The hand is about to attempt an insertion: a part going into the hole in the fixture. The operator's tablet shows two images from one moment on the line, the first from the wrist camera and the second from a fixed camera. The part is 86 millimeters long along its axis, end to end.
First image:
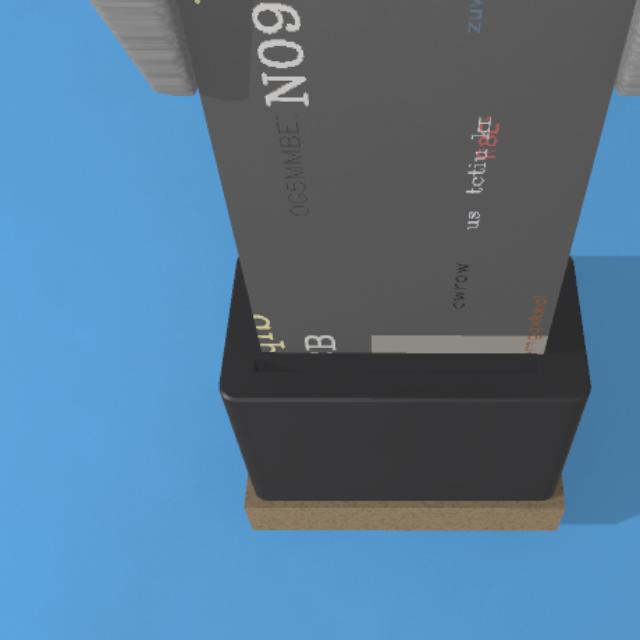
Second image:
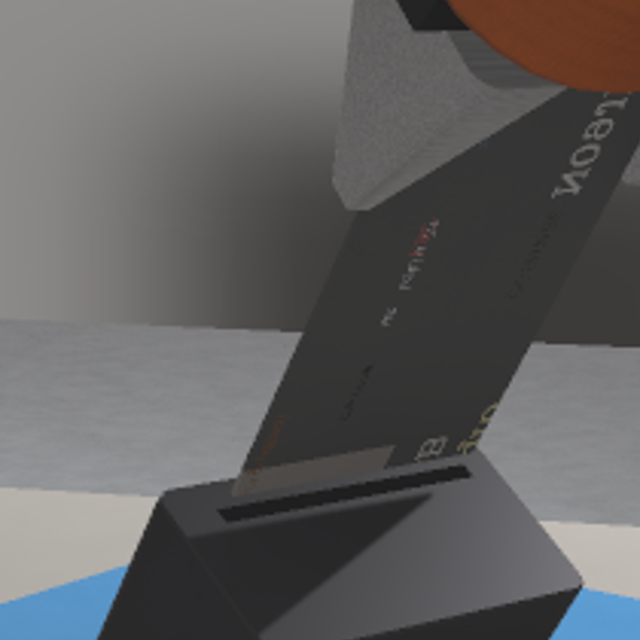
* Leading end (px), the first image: [402, 351]
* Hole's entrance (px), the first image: [397, 365]
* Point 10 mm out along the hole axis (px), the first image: [397, 335]
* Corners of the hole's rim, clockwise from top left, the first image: [255, 358], [539, 358], [541, 372], [253, 372]
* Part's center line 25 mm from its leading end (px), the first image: [403, 265]
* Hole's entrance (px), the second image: [349, 492]
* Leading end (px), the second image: [355, 473]
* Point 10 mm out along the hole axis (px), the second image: [371, 450]
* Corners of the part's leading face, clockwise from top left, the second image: [236, 493], [463, 451], [466, 454], [239, 496]
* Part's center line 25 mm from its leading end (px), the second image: [410, 362]
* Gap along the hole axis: 4.8 mm
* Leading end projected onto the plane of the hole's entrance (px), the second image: [345, 493]
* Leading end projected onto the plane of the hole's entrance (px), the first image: [403, 365]
